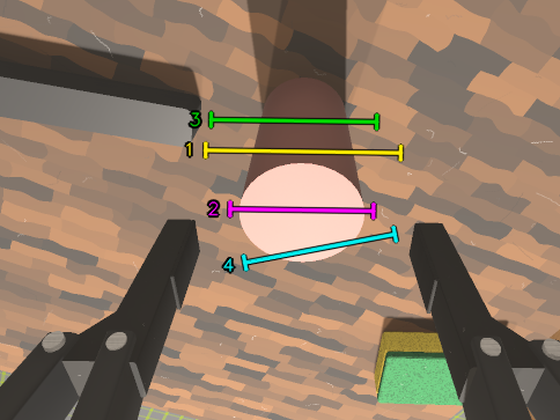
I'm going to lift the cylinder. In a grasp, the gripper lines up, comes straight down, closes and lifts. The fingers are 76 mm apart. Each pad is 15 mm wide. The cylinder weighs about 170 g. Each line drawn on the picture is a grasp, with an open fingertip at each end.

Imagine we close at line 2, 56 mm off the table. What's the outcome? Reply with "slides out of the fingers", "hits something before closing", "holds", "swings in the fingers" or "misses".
slides out of the fingers
